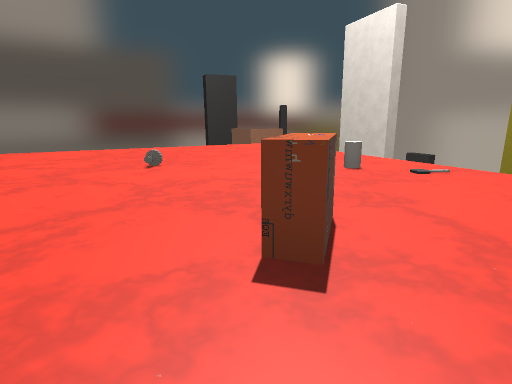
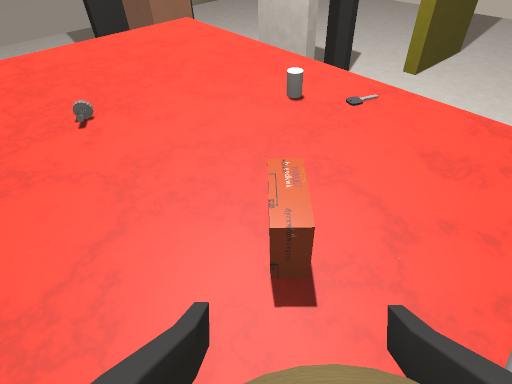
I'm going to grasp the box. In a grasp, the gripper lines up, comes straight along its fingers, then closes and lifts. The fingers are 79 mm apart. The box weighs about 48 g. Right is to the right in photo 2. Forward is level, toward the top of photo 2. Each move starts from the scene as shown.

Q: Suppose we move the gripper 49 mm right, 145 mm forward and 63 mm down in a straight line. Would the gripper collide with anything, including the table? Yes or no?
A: Yes

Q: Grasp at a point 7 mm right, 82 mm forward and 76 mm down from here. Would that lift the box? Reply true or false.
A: false

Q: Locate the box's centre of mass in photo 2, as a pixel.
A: (287, 216)
